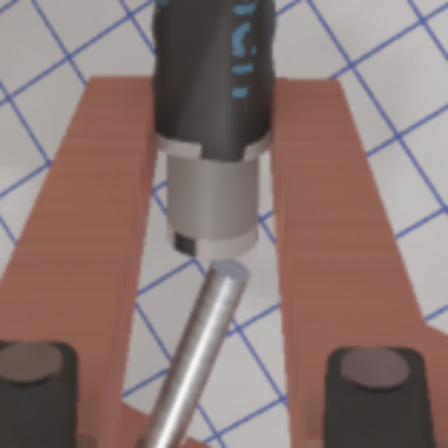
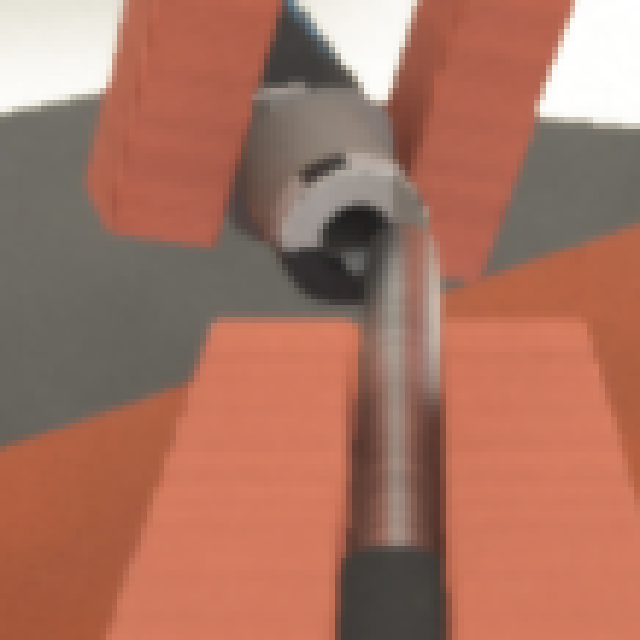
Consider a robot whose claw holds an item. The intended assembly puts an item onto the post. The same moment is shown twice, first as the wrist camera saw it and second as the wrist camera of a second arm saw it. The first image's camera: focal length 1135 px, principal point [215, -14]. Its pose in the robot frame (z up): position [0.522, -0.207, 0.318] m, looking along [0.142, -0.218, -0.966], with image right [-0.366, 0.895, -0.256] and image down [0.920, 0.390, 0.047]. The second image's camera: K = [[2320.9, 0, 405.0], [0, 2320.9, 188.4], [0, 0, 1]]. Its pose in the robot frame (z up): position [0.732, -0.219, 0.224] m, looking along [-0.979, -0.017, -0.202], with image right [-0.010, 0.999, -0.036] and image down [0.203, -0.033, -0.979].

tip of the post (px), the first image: [230, 268]
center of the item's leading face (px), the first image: [212, 238]
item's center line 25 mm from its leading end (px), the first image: [214, 44]
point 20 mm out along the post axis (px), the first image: [288, 124]
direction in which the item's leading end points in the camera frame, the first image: [-0.01, 0.96, 0.29]
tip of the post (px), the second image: [402, 257]
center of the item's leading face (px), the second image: [355, 238]
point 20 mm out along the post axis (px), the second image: [404, 171]
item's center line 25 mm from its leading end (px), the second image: [269, 108]
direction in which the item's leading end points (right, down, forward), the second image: [0.30, 0.40, -0.86]
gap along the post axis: 2.8 mm
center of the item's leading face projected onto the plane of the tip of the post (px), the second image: [354, 251]
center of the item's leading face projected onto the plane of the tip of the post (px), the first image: [204, 258]

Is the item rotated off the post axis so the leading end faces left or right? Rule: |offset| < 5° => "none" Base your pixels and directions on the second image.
right

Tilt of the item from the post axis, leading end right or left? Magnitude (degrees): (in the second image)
right, 18°

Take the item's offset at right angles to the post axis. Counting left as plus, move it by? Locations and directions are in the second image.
-3.4 mm

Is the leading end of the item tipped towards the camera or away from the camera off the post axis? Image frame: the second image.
away

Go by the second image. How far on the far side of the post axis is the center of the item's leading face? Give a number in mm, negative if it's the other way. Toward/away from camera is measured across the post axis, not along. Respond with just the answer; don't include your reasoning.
-0.2

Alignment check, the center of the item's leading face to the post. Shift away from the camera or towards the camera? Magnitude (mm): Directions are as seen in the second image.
away, 0.2 mm
